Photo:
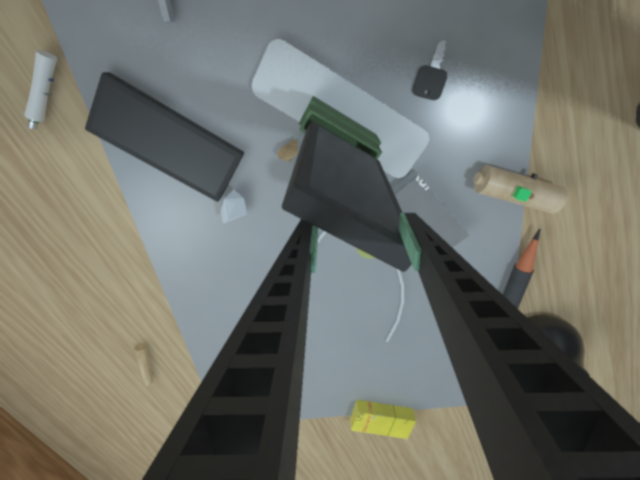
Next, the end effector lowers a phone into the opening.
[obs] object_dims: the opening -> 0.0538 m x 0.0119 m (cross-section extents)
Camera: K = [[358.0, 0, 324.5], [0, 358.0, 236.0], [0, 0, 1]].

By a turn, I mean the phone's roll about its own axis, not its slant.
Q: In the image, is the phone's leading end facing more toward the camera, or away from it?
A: away
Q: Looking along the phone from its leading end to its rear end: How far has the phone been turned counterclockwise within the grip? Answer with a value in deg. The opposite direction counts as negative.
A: +32
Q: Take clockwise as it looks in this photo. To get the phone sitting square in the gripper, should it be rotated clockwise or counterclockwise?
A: counterclockwise
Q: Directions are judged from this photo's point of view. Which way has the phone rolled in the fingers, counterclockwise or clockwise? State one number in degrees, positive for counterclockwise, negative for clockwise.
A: -32
